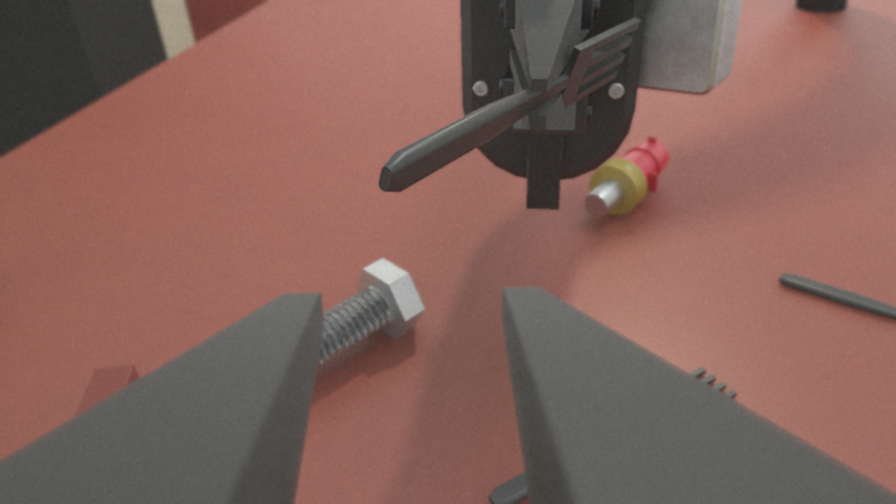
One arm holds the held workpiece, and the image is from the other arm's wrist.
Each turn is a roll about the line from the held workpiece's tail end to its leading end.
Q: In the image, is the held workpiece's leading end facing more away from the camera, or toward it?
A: toward
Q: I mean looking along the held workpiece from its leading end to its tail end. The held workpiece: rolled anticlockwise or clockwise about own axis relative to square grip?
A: clockwise
